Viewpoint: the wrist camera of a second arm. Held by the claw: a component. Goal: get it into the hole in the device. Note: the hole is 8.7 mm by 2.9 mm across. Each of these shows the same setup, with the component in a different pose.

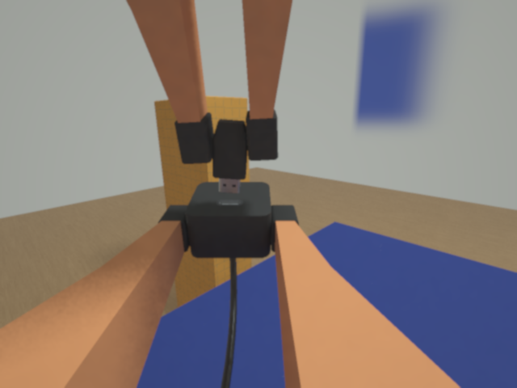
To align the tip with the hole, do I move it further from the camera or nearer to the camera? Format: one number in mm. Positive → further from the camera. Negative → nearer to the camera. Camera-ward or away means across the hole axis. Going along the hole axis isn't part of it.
+0.2

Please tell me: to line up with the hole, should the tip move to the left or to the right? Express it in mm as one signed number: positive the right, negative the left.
0.0

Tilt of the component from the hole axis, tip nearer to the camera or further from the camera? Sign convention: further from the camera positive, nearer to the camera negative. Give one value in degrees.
-1
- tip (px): (229, 191)
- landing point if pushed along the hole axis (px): (229, 203)
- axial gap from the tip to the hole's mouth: 5.0 mm

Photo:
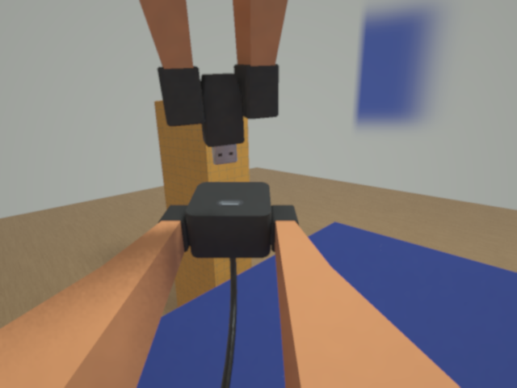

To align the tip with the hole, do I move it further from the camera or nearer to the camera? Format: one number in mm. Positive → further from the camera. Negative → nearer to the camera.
+9.5

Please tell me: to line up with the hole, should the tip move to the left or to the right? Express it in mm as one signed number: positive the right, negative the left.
+0.8

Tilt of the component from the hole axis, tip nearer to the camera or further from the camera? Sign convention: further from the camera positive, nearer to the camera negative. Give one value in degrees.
0
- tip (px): (225, 162)
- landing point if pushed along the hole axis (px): (228, 215)
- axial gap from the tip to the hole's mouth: 20.6 mm

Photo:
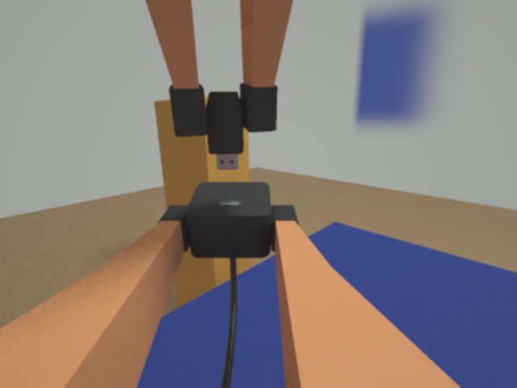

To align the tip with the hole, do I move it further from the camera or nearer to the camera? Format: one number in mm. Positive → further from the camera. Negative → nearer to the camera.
-0.1

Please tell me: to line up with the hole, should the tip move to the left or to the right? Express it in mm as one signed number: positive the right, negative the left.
+0.1

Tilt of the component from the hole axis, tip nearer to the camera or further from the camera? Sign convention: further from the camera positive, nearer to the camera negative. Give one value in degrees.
0
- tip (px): (227, 168)
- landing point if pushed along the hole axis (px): (229, 202)
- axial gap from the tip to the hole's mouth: 14.6 mm

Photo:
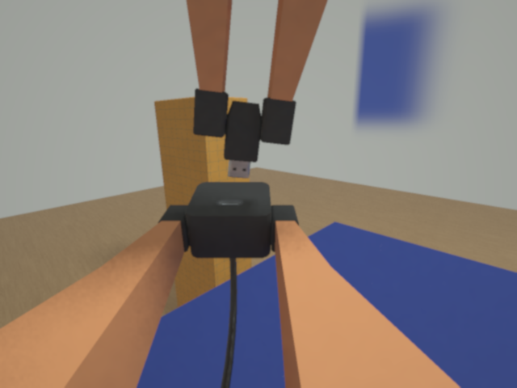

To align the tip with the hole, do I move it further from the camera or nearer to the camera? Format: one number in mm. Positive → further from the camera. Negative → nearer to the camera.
+0.6

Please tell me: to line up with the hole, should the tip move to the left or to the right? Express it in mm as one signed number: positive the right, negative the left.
-3.8

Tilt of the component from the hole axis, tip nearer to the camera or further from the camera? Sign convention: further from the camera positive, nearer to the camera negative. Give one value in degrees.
-8
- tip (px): (238, 177)
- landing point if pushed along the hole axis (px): (239, 203)
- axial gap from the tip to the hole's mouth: 11.4 mm

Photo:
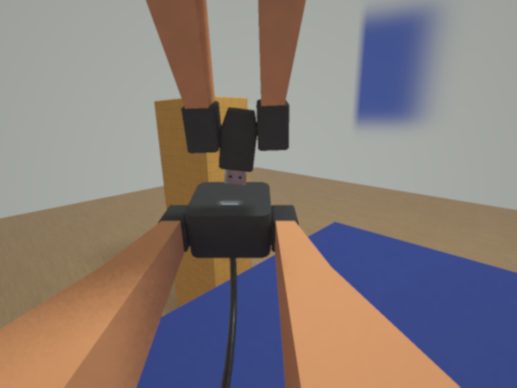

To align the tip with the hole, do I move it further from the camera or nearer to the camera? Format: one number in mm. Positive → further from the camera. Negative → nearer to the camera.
+2.2

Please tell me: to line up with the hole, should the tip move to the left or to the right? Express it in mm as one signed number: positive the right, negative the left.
-2.3

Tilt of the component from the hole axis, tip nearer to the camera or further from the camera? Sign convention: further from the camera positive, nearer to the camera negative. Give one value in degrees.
+2
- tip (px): (234, 183)
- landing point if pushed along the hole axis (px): (235, 205)
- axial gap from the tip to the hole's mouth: 9.4 mm

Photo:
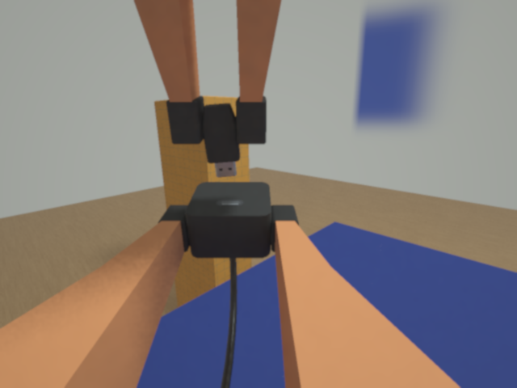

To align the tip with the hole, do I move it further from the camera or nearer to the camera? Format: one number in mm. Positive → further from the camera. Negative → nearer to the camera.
-4.6

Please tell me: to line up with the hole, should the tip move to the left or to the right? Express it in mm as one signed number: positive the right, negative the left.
+0.7

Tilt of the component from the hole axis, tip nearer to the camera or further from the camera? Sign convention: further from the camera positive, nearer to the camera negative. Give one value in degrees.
-1
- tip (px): (226, 175)
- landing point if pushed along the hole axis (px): (227, 197)
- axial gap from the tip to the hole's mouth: 9.9 mm
